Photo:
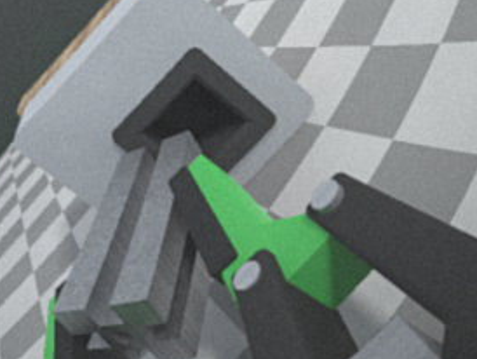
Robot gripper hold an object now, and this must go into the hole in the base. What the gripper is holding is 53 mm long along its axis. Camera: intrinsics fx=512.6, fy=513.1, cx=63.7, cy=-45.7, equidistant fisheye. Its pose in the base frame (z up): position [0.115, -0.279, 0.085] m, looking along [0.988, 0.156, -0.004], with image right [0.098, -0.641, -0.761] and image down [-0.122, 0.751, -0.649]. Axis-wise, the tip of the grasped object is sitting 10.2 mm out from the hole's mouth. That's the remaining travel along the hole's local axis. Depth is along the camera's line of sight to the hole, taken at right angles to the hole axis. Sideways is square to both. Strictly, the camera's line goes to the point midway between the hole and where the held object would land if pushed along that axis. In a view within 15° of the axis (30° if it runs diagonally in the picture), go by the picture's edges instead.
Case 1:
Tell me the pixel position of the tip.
(172, 172)
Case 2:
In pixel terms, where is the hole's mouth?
(196, 129)
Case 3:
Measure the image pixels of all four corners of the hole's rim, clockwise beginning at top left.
(195, 79), (247, 123), (196, 176), (143, 135)
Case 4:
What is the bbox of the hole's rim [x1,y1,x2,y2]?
[143, 79, 247, 176]
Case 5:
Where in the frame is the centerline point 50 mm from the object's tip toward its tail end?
(127, 327)
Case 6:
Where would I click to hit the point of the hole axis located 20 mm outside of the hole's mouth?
(211, 162)
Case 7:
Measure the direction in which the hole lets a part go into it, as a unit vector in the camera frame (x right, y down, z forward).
[0.06, -0.07, 1.00]
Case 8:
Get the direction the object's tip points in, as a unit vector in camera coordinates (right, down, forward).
[0.32, -0.25, 0.91]
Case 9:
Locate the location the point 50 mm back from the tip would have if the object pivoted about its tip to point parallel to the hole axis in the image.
(208, 299)
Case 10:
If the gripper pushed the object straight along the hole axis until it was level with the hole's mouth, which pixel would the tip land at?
(167, 154)
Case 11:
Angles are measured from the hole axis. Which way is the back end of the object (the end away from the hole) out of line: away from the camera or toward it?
Away from the camera
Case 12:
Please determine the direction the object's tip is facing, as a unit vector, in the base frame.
[0.96, -0.25, -0.09]
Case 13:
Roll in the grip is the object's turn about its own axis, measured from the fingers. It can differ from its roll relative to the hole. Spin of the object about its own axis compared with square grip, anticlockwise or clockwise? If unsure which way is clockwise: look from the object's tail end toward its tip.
clockwise
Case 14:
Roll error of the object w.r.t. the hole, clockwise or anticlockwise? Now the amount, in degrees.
clockwise, 18°
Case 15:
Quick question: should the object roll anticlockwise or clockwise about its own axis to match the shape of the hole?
anticlockwise
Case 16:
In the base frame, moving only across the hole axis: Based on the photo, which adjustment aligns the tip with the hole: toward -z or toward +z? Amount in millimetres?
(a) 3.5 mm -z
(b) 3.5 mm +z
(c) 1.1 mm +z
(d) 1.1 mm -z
d
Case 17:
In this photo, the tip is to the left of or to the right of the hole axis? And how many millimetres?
left, 10.0 mm
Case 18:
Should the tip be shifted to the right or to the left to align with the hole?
right
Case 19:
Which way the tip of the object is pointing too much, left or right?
It points too much to the right.
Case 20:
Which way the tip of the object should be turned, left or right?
It should be turned to the left.
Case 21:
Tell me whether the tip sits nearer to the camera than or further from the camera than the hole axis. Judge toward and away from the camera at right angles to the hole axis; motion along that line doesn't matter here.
further
